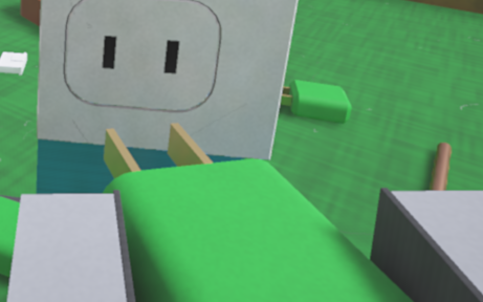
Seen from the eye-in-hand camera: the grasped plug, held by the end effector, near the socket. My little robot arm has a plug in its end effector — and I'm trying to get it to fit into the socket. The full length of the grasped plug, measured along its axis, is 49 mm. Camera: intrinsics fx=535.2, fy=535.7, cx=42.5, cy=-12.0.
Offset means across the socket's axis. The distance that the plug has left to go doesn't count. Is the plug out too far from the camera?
Yes
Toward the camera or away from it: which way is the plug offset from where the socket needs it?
Away
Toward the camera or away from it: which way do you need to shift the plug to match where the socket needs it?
Toward
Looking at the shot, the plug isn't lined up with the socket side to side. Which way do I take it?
Right
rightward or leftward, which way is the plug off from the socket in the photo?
leftward
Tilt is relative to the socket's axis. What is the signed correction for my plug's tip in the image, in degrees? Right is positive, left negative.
18°
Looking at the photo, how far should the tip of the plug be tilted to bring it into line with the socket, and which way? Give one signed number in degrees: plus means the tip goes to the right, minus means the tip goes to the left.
18°
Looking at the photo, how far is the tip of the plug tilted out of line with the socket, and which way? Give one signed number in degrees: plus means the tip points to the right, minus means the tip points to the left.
-18°
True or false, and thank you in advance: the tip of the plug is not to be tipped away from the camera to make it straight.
False
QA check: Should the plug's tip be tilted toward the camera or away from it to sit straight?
The tip should be tilted 3° away from the camera.
